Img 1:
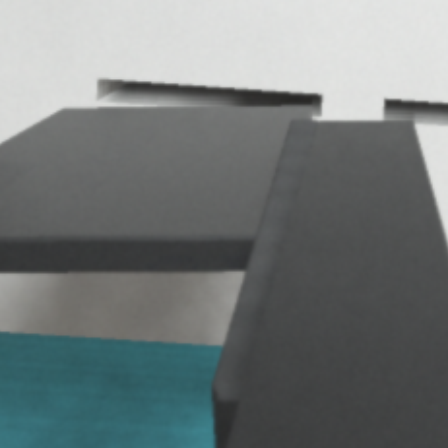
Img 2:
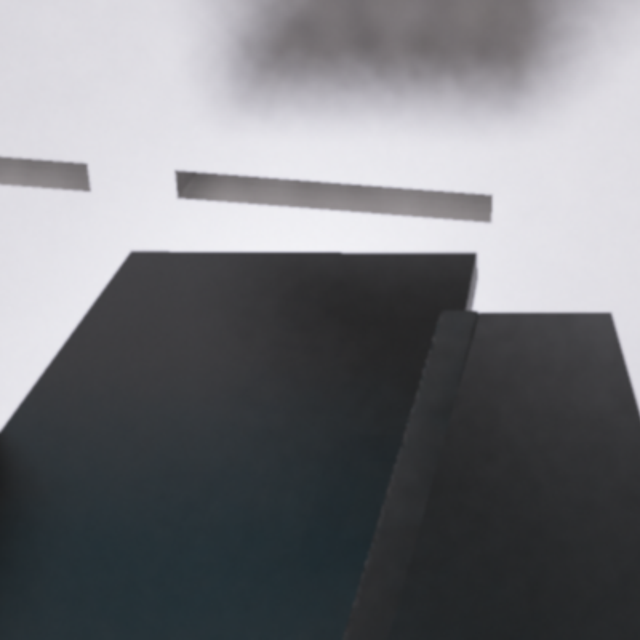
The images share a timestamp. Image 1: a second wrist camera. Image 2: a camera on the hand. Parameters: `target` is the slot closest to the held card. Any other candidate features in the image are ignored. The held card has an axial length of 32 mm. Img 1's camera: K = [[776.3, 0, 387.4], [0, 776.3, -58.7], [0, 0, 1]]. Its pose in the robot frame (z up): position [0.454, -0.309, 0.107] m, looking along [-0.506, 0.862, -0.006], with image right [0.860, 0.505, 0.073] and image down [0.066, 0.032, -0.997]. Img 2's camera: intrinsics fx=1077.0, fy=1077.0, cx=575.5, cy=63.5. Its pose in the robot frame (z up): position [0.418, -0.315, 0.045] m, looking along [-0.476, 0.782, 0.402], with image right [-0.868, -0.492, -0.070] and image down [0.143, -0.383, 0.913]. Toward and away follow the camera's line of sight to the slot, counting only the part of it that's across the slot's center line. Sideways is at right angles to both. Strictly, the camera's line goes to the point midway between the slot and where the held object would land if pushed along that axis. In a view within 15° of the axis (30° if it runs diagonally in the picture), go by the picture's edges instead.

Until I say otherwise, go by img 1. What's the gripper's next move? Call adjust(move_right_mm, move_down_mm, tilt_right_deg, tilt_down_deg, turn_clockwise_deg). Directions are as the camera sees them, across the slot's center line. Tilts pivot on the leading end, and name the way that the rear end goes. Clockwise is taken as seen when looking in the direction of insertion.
adjust(0.1, 0.0, 1, -1, 4)
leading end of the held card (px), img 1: (188, 116)
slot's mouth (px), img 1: (209, 97)
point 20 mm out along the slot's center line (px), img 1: (158, 148)
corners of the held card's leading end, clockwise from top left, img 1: (65, 106), (312, 105), (312, 127), (65, 128)
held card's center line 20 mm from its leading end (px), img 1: (118, 185)
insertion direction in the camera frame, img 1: [-0.02, -0.01, 1.00]
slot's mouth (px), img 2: (334, 196)
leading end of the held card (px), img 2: (305, 262)
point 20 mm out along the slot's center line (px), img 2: (254, 368)
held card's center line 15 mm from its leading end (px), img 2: (239, 411)
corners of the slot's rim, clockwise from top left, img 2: (174, 169), (493, 194), (491, 223), (177, 198)
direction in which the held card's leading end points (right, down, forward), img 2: [0.02, -0.39, 0.92]
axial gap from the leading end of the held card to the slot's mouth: 8.9 mm
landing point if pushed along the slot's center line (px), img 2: (336, 196)
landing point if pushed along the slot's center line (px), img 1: (208, 97)
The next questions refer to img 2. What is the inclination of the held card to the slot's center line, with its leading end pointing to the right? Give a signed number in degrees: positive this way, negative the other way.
0
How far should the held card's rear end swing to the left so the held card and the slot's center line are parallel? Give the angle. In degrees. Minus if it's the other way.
0
